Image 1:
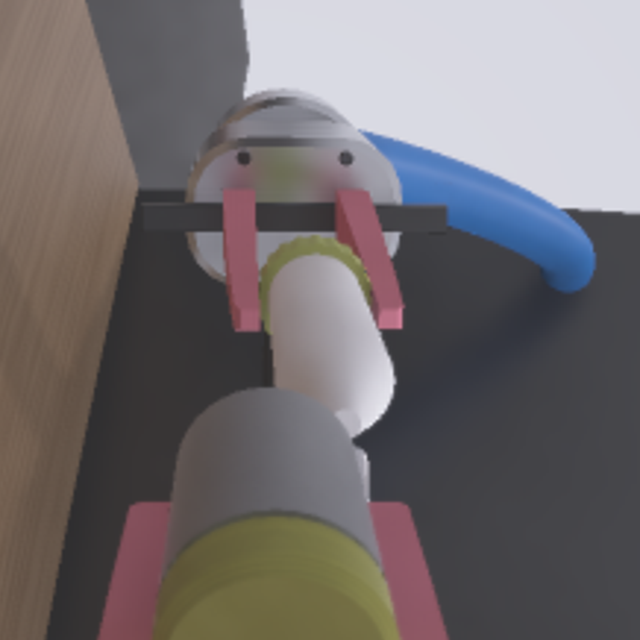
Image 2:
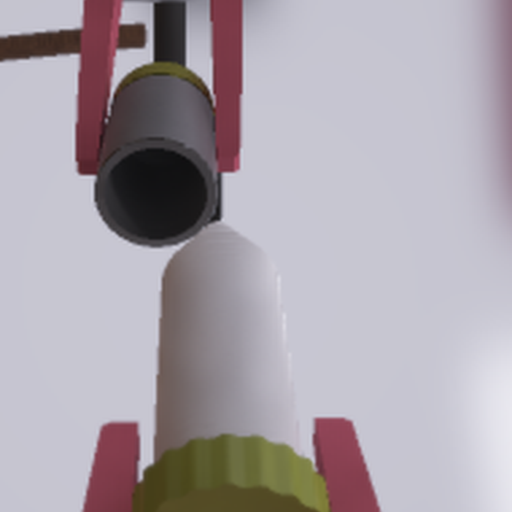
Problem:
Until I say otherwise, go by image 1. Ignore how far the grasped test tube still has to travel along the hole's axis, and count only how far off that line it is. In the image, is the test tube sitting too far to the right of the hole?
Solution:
Yes
